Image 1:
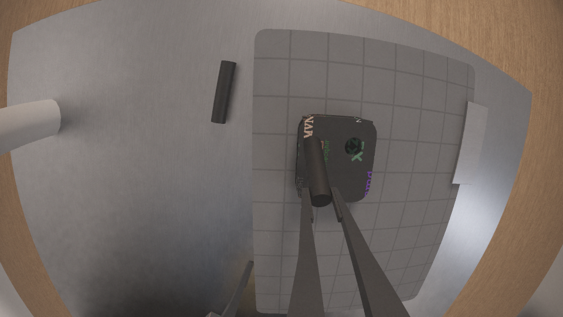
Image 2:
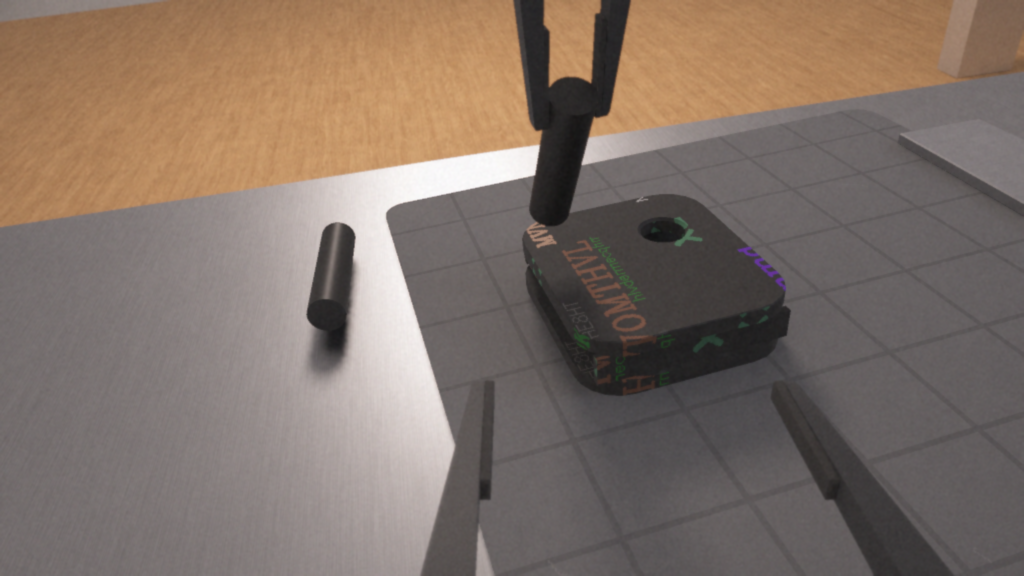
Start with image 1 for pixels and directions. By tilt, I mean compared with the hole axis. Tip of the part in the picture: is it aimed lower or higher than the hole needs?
higher
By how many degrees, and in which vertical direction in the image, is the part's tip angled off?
28.7° up
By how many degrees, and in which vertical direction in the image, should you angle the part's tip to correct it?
28.7° down
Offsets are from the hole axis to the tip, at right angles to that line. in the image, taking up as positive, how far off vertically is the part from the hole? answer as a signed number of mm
+7.5 mm
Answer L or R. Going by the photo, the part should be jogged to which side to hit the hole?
R
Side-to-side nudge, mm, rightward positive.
43.0 mm
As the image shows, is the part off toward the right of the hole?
No
